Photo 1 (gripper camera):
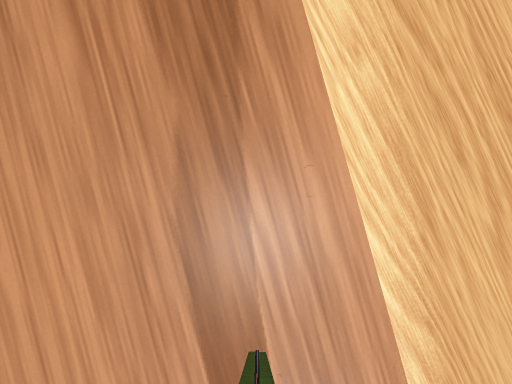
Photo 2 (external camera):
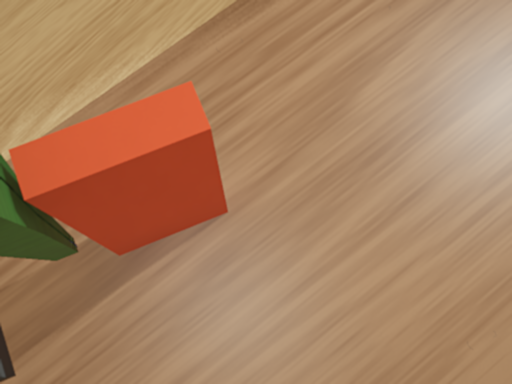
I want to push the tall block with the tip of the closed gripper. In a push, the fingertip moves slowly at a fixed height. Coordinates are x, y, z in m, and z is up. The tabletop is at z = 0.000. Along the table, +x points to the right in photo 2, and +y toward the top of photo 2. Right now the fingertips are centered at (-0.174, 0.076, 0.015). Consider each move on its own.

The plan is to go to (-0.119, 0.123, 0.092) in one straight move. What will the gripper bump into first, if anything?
The tall block

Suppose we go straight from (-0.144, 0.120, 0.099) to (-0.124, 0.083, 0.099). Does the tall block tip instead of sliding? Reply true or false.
true
